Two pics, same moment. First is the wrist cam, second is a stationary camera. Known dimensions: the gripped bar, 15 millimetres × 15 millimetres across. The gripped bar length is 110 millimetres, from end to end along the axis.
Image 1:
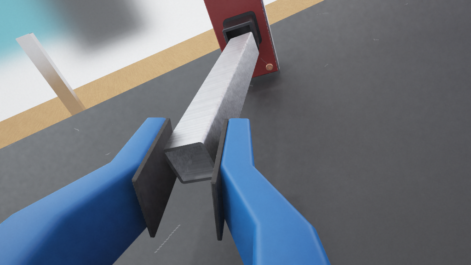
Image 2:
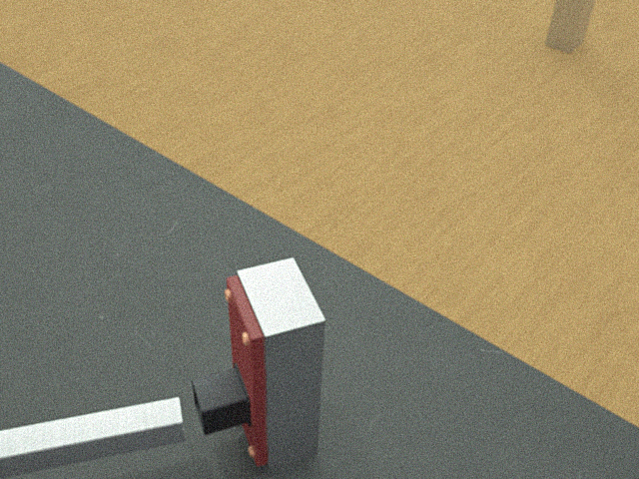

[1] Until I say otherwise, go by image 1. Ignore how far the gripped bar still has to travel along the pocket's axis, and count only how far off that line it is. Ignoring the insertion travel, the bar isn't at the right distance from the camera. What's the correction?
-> Bring it closer to the camera.

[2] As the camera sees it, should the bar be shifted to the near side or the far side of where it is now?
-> the near side

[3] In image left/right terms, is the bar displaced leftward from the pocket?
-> No

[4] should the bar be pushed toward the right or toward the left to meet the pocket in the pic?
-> toward the left

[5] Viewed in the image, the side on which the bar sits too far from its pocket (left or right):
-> Right

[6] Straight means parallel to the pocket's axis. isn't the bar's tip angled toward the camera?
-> yes

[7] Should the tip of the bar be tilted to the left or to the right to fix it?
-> The tip should be tilted to the left.

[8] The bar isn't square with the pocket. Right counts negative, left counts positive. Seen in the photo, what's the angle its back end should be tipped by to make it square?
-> -6°

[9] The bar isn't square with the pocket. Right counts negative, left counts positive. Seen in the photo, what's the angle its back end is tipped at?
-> 6°

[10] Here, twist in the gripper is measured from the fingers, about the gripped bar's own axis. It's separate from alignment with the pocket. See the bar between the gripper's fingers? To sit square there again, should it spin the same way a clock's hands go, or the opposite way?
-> It should spin the same way as a clock's hands, by 20°.
